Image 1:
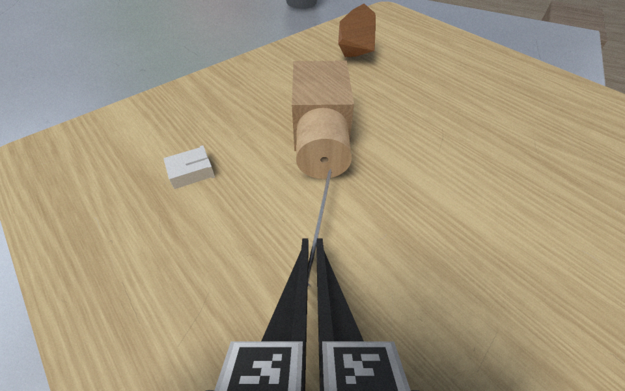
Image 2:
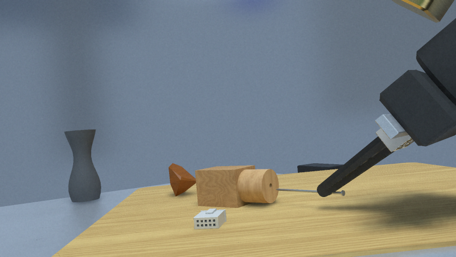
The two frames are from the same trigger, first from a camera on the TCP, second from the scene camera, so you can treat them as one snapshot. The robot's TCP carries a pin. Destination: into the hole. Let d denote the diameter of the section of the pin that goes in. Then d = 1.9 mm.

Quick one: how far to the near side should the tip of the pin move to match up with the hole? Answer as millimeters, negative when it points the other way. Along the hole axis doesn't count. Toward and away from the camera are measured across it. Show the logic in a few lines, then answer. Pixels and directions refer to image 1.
Image 1: tip at (330, 168), hole at (324, 159)
Image 2: tip at (275, 189), hole at (270, 185)
Let g be the gap along the axis, d the offset away from image 1's camera, and s the offset to the right in image 1
s ≈ 3.0 mm
In image 1 it looks 4.9 mm out along the axis: 0.7 g + 0.71 d - 0.01 s = 4.9
In image 2 it looks 3.2 mm across the axis (down is positive): 0.97 d - 0.24 s = 3.2
Solving: g = 2.9 mm, d = 4.0 mm
Answer: 4.0
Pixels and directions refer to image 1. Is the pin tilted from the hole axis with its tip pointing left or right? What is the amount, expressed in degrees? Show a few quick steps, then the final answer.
Tip at (330, 168)
50 mm back along its center line: (313, 248)
If it were straight, that would be at (336, 250)
The difference has a component of 22.9 px left
At about 2.26 px/mm, that's 22.9 / 2.26 = 10.1 mm
Its rear end leans asin(10.1 / 50) = 12° that way, so its tip points right
Answer: 12° right
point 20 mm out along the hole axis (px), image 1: (326, 188)
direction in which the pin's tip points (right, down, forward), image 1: [0.19, -0.76, 0.62]
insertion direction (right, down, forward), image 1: [-0.02, -0.78, 0.63]
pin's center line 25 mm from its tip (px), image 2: (298, 190)
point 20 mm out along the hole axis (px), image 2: (291, 185)
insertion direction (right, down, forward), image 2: [-0.80, 0.08, 0.59]
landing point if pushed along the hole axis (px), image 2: (273, 189)
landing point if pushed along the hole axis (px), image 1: (330, 164)
